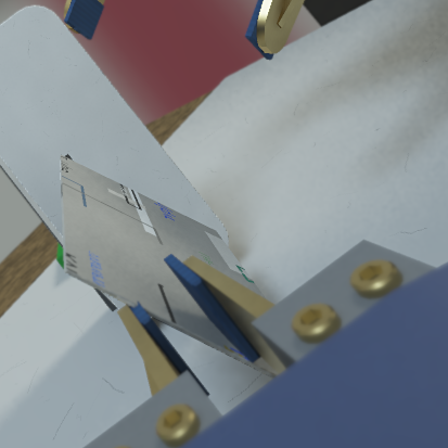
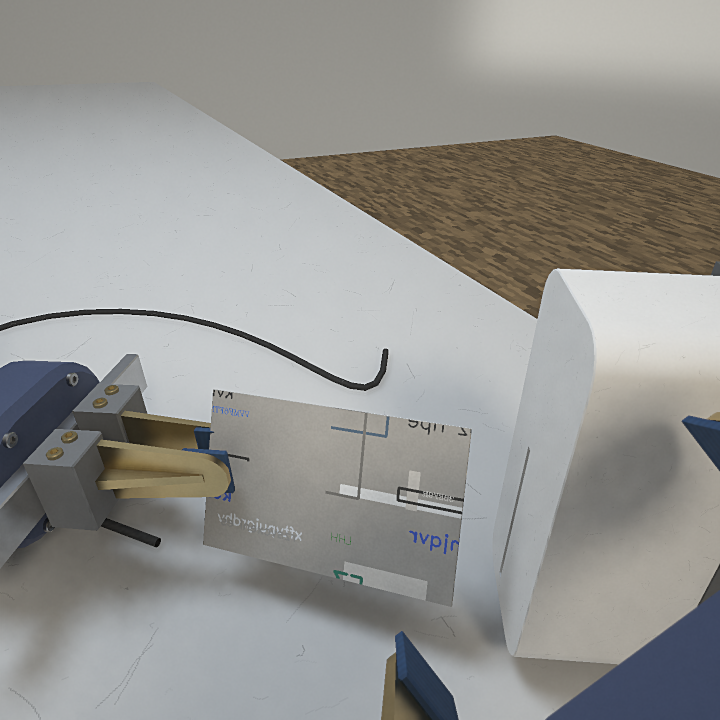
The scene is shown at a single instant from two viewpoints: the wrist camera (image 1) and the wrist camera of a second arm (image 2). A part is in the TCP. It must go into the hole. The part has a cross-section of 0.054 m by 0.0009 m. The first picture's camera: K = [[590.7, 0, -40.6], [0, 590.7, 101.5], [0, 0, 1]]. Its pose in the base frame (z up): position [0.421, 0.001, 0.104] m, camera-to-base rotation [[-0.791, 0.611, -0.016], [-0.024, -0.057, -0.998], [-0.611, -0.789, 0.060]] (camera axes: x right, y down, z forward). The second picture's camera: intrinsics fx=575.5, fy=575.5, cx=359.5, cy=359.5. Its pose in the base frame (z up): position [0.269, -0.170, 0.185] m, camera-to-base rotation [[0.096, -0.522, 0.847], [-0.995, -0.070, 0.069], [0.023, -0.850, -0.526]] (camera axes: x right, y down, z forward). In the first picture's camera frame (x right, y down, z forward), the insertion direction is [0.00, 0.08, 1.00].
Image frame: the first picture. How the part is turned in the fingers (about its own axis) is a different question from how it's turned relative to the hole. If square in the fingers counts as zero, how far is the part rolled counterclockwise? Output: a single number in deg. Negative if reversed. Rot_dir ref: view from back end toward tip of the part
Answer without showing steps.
27
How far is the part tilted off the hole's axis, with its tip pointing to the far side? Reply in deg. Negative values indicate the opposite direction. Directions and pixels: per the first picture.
4
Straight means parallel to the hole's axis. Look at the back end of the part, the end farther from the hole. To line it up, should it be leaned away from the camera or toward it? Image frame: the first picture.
Away
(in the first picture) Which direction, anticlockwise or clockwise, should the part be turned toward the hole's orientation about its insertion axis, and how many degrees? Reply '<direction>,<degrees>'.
clockwise,26
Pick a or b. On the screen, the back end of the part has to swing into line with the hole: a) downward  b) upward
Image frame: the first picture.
b
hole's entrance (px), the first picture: (115, 219)
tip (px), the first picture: (136, 193)
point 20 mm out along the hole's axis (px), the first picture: (131, 226)
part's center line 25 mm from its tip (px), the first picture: (149, 220)
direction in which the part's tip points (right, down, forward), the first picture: [0.15, -0.15, 0.98]
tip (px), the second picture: (461, 519)
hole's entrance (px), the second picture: (513, 517)
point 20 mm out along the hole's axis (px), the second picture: (448, 512)
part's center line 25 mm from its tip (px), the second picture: (380, 502)
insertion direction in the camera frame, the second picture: [1.00, 0.05, -0.04]
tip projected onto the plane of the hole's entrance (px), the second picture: (521, 522)
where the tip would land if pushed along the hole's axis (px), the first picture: (121, 189)
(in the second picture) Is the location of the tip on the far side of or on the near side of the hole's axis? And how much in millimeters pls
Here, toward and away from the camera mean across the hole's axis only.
10.4 mm to the near side
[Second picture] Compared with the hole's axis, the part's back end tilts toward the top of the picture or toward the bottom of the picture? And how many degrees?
8° up
